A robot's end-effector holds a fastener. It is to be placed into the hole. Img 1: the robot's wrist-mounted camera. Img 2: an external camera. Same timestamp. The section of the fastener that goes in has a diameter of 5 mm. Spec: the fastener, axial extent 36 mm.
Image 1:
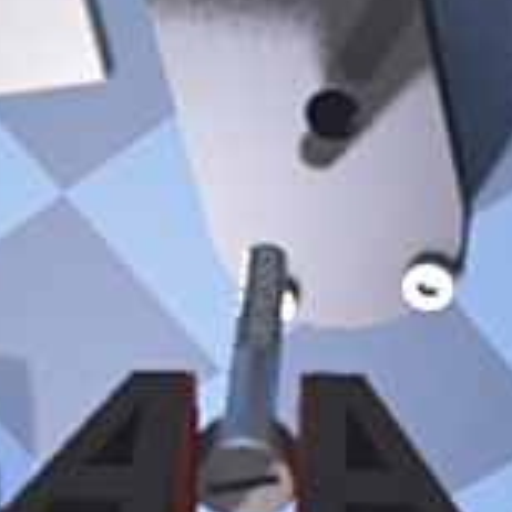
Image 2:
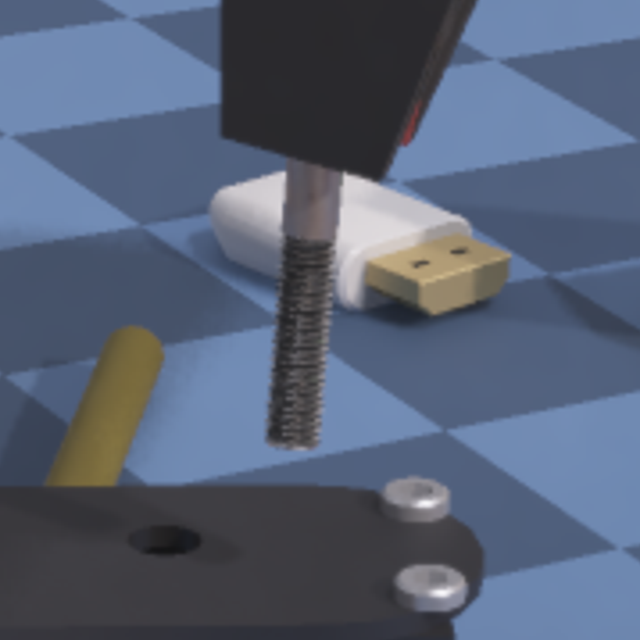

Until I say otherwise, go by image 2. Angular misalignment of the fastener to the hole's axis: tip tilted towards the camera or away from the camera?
towards

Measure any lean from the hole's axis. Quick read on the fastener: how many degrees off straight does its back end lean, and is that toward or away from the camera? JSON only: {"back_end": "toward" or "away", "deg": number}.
{"back_end": "away", "deg": 7}

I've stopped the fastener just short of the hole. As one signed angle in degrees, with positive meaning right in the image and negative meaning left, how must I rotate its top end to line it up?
-4°

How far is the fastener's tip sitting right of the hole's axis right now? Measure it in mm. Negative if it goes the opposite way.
10.9

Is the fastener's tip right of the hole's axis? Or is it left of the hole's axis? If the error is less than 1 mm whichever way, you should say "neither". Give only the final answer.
right

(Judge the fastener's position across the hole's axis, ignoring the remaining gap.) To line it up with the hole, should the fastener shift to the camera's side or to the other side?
the other side
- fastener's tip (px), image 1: (266, 260)
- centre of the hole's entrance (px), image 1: (332, 114)
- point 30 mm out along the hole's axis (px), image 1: (287, 246)
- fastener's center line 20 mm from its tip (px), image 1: (254, 373)
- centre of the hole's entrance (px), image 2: (164, 540)
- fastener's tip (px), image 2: (291, 443)
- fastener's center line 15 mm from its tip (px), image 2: (306, 274)
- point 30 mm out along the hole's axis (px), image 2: (164, 220)
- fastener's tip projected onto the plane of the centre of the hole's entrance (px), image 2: (289, 576)
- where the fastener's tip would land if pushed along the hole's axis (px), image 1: (285, 205)
